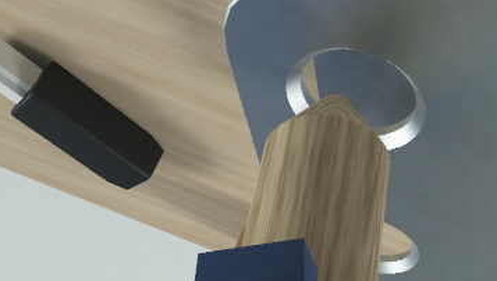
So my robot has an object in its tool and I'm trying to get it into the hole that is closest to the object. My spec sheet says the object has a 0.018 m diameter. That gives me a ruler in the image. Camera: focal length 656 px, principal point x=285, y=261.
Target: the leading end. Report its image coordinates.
x=335, y=103
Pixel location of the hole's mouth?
x=354, y=103
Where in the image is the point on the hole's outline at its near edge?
x=370, y=63
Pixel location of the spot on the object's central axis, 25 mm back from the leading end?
x=312, y=243
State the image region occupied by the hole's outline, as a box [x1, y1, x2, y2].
[296, 57, 413, 143]
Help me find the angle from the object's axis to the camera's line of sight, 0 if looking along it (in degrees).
47°
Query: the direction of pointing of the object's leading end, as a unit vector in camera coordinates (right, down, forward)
[0.16, -0.86, 0.49]
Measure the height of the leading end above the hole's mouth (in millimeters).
1 mm
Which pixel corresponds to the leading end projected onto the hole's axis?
x=351, y=111
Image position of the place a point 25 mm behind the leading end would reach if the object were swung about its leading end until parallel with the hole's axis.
x=283, y=241
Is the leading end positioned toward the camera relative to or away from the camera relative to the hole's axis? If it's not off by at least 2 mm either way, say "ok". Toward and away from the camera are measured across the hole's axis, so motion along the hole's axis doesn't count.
ok
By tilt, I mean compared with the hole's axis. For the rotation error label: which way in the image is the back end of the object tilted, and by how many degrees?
Right, 9°
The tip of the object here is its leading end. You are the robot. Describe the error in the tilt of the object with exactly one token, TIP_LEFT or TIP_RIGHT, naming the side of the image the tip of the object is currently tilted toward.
TIP_LEFT
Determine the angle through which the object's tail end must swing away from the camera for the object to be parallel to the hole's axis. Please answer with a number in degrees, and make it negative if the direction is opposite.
4
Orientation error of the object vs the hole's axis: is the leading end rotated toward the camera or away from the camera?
Away
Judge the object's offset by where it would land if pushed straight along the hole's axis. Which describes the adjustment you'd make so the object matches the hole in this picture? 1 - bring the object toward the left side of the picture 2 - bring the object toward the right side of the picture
2
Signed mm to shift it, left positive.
-3 mm
